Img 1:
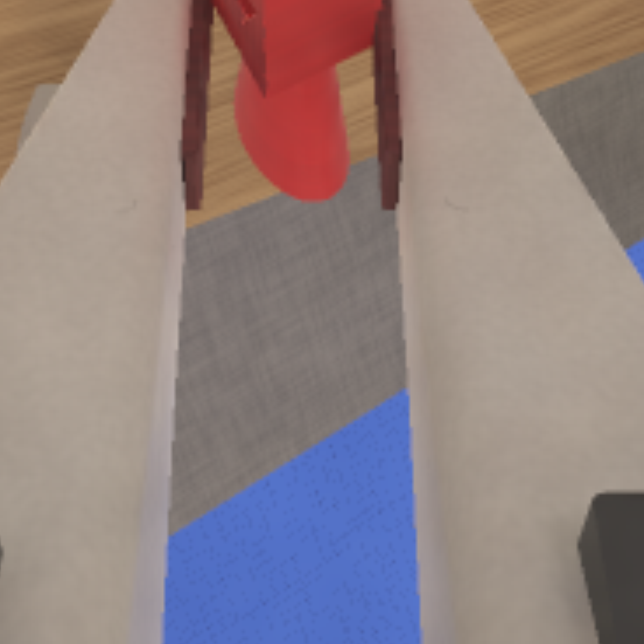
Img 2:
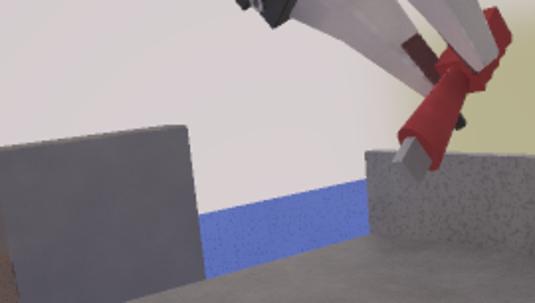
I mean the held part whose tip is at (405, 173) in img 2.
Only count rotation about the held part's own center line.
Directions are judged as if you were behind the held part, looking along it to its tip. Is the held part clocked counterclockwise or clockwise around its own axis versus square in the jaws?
Counterclockwise
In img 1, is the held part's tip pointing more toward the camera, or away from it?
Away
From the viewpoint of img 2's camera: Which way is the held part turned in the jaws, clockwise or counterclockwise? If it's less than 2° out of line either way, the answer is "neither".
Clockwise
